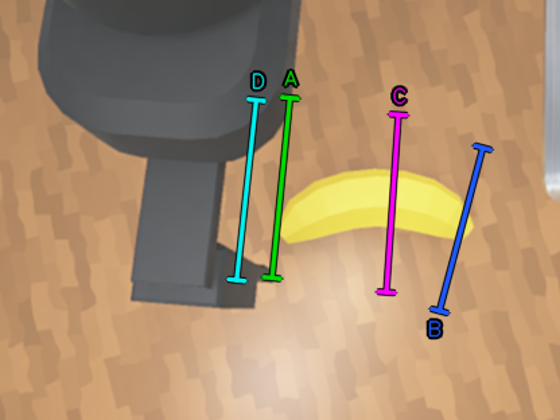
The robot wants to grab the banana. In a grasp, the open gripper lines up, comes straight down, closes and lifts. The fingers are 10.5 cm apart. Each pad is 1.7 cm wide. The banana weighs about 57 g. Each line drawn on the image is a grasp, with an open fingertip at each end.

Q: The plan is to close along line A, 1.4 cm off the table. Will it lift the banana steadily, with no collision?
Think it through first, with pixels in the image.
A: Open fingertips: (272, 277) and (290, 97)
Way in: clear.
The fingers overlap it by 0.7 cm from their tips.
They meet a corner or a slope.
That's too steep for friction to hold.
Answer: No.
